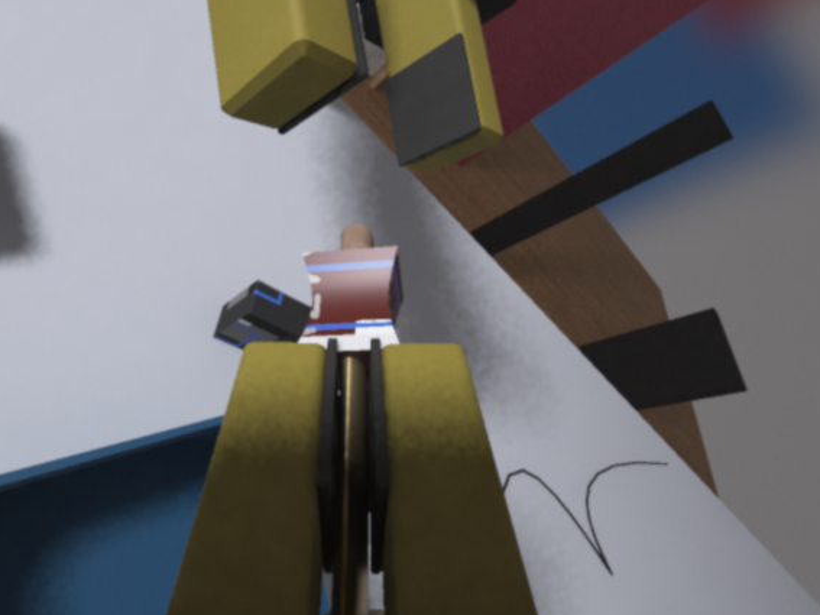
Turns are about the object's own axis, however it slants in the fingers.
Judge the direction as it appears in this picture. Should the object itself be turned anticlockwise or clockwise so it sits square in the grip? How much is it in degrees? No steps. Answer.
Clockwise, 9°
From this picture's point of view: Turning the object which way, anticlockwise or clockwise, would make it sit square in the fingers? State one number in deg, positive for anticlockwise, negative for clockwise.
-9
